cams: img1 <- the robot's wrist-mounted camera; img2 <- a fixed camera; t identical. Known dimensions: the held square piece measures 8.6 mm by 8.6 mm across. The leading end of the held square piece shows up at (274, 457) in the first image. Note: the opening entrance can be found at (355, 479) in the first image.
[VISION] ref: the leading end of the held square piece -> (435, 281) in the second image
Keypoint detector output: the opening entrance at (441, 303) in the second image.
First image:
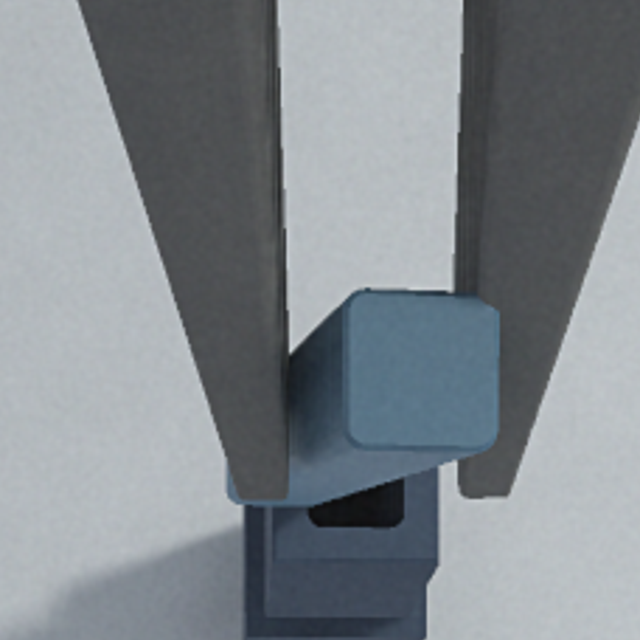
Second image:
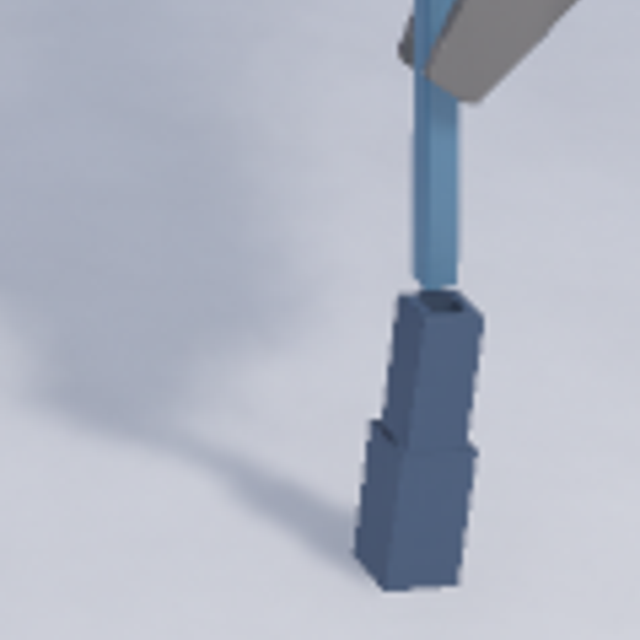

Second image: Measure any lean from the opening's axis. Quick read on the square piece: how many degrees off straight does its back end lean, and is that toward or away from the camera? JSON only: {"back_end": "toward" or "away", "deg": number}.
{"back_end": "toward", "deg": 9}

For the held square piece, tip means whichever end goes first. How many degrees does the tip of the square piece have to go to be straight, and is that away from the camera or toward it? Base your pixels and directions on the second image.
9°, toward the camera

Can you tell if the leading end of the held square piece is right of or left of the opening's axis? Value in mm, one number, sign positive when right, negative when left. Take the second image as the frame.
-2.1

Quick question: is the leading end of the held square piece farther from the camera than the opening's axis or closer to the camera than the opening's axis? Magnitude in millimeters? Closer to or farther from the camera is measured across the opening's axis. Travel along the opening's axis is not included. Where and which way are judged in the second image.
7.2 mm farther

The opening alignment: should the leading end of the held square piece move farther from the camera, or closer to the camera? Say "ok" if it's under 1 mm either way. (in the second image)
closer

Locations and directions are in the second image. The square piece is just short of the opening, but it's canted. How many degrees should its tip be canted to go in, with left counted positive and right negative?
+6°

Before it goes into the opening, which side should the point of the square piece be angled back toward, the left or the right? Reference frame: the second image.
It should be angled back toward the left.
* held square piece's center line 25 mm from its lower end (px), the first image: (309, 436)
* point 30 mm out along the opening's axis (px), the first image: (381, 393)
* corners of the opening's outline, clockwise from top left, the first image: (306, 430), (403, 431), (404, 528), (307, 527)
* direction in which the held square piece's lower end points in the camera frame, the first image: [-0.18, -0.08, 0.98]
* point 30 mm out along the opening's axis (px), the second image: (458, 178)
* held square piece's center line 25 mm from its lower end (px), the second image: (436, 183)
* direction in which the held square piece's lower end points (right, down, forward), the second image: [-0.07, 0.80, 0.60]
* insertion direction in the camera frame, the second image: [-0.17, 0.87, 0.46]
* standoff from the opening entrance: 2.4 mm
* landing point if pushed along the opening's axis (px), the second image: (433, 290)
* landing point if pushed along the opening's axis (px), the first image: (273, 463)

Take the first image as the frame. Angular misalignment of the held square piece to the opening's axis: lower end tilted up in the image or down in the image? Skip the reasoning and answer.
up

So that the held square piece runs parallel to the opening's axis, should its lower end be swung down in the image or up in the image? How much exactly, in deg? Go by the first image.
9 degrees down
